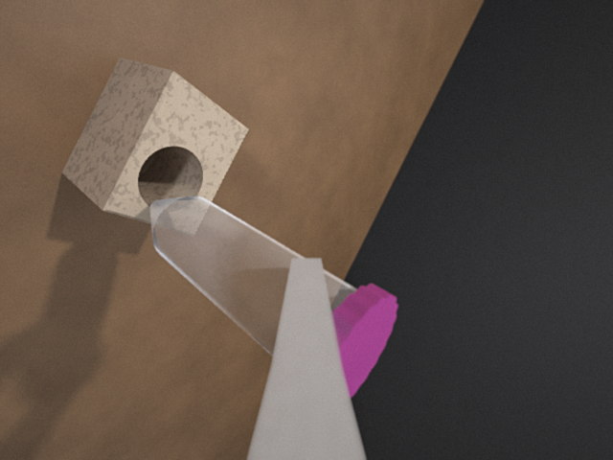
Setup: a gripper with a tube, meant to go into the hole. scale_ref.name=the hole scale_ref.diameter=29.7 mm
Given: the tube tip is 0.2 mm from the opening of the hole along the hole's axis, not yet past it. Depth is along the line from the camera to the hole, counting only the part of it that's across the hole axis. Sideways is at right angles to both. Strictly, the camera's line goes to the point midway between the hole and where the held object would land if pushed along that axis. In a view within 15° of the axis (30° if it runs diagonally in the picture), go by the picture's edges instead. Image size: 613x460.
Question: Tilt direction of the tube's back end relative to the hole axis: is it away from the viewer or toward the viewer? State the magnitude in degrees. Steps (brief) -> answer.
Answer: Tip at [157, 207]
50 mm back along its center line: [226, 257]
If it were straight, that would be at [227, 258]
The difference has a component of 1.7 px toward the viewer
At about 1.96 px/mm, that's 1.7 / 1.96 = 0.9 mm
Its back end leans asin(0.9 / 50) = 1° that way, so its tip points away from the viewer
Final answer: Toward, 1°
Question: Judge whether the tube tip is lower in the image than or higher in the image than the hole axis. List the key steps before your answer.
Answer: Tip at [157, 207], hole at [172, 180]
Gap along the axis ≈ 0.2 mm
Pushed straight in, it lands at [157, 207]
Its miss has a component of 31.0 px toward the bottom of the picture
Scale that way ≈ 2.33 px/mm
Offset = 31.0 / 2.33 = 13.3 mm
Final answer: Lower
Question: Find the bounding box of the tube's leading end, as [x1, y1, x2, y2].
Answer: [149, 199, 165, 214]
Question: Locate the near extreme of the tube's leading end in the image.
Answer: [151, 203]
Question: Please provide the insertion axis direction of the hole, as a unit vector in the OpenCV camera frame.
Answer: [-0.74, -0.40, 0.54]
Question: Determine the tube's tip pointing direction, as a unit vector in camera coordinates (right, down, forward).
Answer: [-0.73, -0.39, 0.56]
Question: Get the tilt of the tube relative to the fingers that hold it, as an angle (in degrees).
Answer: 47°
